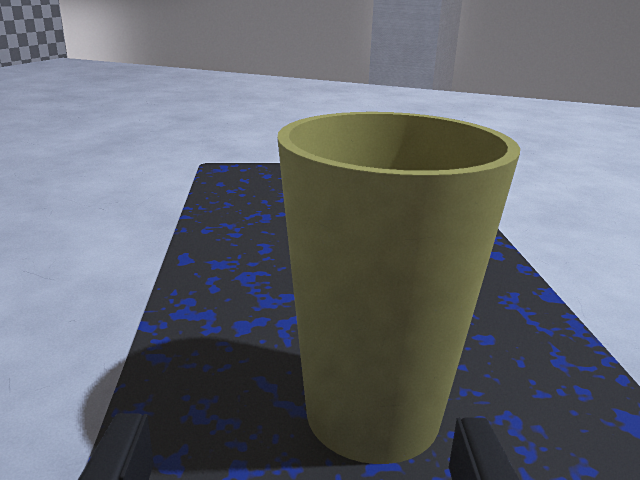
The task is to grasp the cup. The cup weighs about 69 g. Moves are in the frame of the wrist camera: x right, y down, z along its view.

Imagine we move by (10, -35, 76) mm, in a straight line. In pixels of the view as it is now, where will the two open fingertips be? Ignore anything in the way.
(240, 271) and (432, 275)

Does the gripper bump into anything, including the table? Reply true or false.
true
